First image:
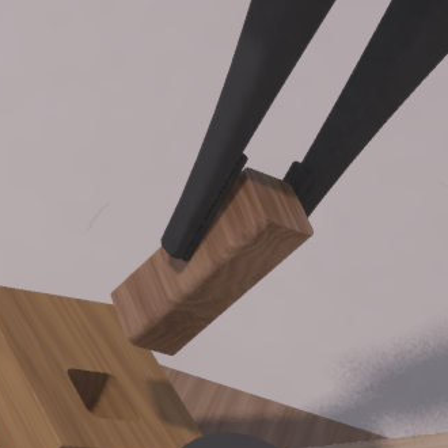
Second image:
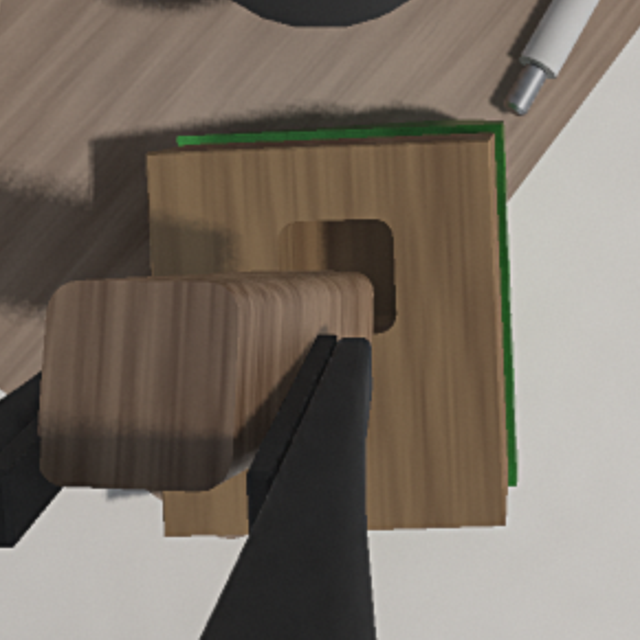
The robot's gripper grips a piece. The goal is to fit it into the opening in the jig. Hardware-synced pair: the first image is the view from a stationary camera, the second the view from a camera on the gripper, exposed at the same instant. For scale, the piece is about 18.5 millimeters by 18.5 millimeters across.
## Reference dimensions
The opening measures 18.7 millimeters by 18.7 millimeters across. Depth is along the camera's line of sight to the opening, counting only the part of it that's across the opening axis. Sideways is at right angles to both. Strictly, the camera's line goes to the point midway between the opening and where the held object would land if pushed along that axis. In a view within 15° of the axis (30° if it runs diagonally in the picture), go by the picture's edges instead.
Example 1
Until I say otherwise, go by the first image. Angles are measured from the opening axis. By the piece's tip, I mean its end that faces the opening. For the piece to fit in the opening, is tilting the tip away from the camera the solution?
No
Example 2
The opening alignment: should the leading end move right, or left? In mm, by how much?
right, 2.8 mm
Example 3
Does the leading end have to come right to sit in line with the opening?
yes
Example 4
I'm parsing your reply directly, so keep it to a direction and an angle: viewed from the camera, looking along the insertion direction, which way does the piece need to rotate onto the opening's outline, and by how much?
counterclockwise 2°
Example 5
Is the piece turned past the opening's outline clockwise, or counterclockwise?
clockwise
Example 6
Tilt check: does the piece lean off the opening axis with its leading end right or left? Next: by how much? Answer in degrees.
left, 10°
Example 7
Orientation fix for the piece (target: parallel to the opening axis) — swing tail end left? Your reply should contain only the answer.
yes
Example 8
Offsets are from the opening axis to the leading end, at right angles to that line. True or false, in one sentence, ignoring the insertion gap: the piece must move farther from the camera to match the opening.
False, it must not move farther from the camera.
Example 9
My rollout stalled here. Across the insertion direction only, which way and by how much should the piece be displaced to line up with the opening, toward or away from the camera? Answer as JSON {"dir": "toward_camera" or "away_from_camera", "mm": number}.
{"dir": "toward_camera", "mm": 2.7}
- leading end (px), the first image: (143, 323)
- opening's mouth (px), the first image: (103, 395)
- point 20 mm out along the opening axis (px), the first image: (142, 342)
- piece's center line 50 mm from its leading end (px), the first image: (272, 207)
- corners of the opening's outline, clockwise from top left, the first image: (63, 367), (115, 374), (144, 423), (91, 416)
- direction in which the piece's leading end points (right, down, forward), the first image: [-0.56, 0.61, 0.56]
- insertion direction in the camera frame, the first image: [-0.45, 0.74, 0.50]
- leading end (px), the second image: (307, 337)
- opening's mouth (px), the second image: (337, 277)
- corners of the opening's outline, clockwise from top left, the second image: (276, 222), (392, 217), (397, 333), (281, 337)
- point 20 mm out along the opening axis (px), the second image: (311, 304)
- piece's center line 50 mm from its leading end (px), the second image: (149, 380)
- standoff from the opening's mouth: 23.6 mm
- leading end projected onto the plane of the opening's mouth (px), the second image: (337, 301)
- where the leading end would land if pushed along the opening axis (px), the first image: (98, 385)
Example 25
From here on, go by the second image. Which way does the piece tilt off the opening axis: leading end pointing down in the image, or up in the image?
down
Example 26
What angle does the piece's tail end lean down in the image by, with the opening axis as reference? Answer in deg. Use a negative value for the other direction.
-10
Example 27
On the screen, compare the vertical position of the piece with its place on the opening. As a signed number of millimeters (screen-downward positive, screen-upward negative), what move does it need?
-3.9 mm
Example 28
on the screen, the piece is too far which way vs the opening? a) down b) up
a
